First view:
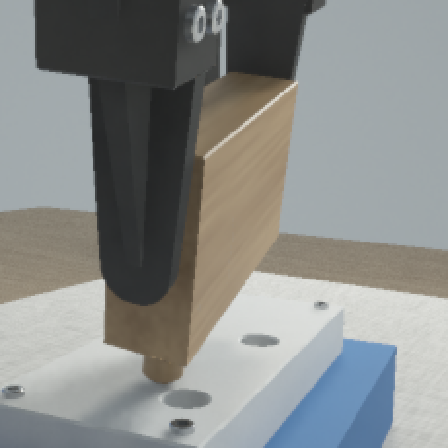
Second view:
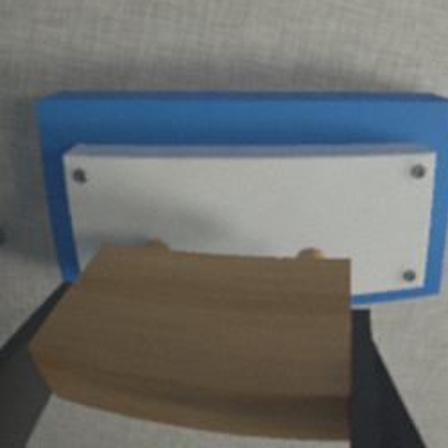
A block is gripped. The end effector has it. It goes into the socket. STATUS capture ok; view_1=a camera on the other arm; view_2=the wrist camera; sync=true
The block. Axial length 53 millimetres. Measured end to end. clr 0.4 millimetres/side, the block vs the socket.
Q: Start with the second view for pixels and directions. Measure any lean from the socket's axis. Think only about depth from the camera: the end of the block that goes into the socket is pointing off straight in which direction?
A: Toward the camera
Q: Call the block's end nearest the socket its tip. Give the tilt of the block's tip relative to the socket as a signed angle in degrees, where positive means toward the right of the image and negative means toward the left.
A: +12°
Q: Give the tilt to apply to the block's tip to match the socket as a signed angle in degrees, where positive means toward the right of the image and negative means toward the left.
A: -12°
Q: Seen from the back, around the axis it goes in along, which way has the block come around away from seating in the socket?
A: Counterclockwise
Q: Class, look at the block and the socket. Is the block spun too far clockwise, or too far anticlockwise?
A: anticlockwise
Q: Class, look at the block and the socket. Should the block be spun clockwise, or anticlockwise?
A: clockwise
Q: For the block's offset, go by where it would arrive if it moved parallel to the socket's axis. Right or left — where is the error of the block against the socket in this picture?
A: Right
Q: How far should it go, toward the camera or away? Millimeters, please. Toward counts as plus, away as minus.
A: -10.3 mm
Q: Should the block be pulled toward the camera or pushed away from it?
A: pushed
